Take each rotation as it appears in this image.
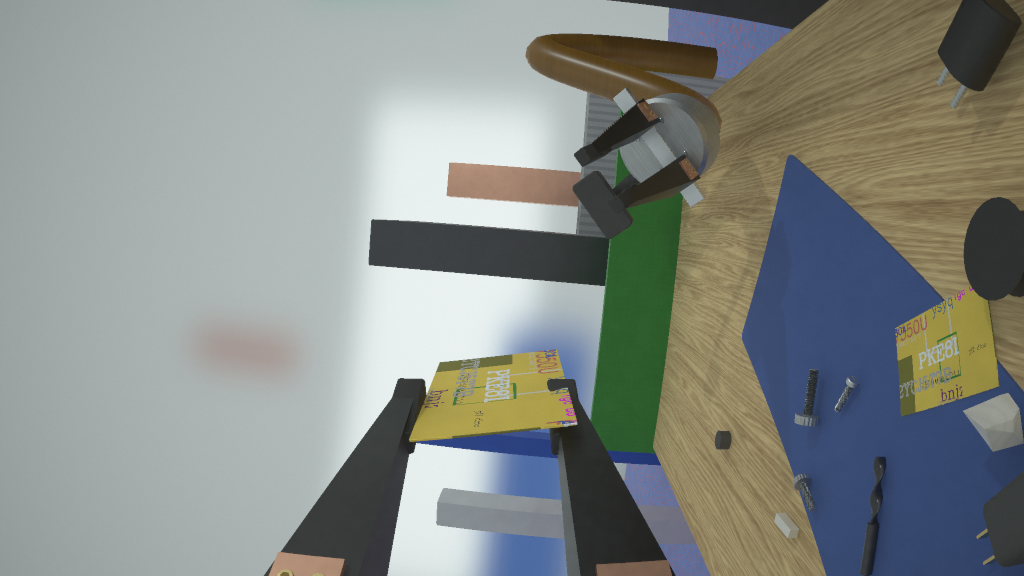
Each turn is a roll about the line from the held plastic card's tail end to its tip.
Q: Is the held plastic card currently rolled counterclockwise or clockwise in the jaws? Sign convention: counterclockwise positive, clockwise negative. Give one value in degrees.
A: 7
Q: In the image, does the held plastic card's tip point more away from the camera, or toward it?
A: away
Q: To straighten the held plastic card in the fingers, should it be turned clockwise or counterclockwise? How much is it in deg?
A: clockwise, 7°
